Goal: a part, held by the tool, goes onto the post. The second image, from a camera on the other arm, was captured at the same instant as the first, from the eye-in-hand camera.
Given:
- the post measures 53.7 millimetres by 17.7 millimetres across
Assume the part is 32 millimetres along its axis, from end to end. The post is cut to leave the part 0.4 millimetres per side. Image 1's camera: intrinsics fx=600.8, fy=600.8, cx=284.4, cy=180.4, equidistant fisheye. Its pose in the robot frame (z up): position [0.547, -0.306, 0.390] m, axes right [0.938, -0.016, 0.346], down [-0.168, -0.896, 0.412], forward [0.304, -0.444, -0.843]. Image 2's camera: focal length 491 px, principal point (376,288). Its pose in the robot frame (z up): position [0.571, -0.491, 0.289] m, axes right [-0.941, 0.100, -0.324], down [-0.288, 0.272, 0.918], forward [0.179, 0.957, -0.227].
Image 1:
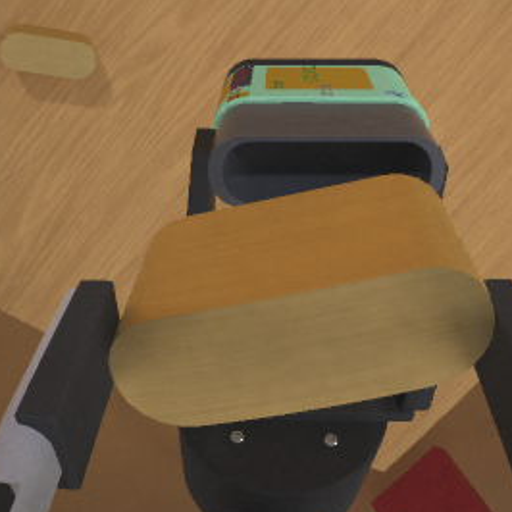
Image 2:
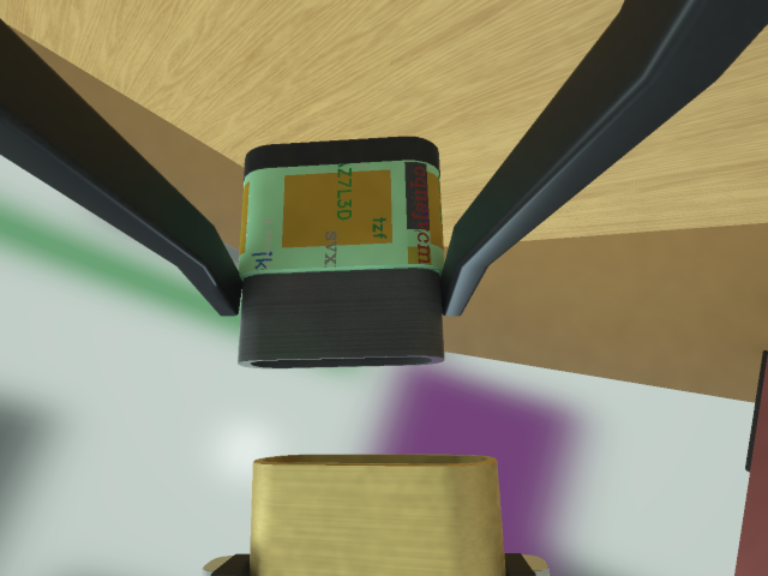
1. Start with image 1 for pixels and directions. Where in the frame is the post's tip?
(328,173)

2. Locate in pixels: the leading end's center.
(295,248)

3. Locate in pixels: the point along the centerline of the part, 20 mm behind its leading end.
(297,310)

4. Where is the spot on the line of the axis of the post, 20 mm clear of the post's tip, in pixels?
(335,218)

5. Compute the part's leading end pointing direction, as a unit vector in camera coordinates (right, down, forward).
[0.00, -0.41, 0.91]

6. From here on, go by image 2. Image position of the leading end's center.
(370,458)

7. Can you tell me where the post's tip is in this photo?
(340,362)

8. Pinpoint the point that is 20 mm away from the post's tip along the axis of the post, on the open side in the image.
(340,443)

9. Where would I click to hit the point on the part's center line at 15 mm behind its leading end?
(371,527)

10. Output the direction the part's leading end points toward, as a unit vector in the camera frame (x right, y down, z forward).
[-0.02, -0.97, 0.24]

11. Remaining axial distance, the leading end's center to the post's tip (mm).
23.5 mm

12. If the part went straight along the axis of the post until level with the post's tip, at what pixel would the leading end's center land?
(369,359)

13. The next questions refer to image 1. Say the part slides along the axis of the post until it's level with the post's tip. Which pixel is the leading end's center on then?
(293,191)

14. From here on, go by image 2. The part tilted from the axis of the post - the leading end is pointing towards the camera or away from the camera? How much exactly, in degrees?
3° towards

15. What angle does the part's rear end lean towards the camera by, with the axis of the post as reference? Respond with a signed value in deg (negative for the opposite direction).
-3

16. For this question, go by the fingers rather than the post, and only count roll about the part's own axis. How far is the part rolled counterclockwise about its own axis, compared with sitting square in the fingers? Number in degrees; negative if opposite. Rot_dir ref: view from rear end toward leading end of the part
+13

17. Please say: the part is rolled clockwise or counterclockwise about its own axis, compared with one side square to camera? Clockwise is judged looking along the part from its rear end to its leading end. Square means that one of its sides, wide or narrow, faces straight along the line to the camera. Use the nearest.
Counterclockwise

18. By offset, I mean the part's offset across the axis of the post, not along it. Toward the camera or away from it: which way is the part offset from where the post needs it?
Toward

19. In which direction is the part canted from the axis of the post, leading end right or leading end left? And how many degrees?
1° left

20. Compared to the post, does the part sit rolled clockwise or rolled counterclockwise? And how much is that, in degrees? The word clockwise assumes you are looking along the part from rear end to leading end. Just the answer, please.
13° counterclockwise

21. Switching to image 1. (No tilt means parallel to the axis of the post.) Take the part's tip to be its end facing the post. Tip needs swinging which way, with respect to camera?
Toward the camera.

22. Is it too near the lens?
No

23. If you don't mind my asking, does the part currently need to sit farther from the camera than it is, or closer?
closer

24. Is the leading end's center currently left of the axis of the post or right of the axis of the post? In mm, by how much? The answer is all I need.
8.2 mm left

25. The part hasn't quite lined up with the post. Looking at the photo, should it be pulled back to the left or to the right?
It should be pulled back to the right.
